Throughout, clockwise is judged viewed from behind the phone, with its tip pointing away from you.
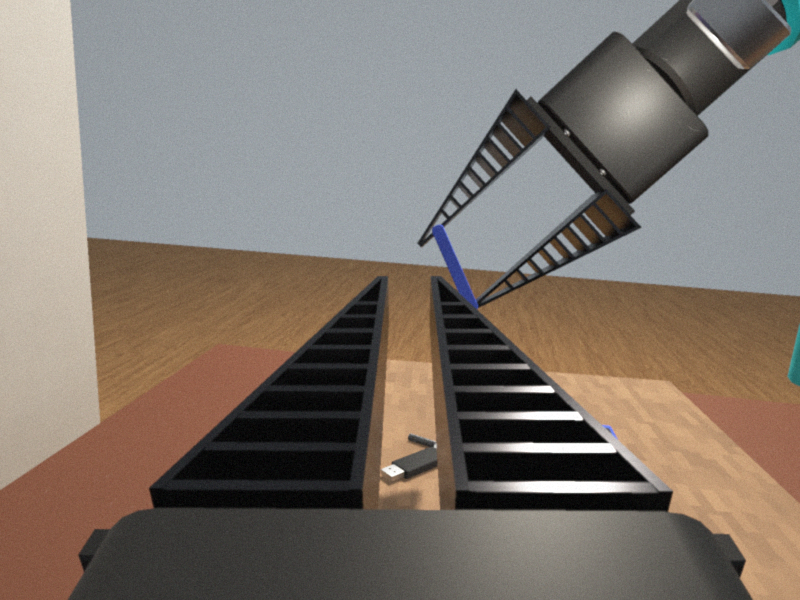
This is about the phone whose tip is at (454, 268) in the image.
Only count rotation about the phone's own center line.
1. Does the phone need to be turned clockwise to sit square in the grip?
yes
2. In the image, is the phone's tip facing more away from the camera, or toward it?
toward
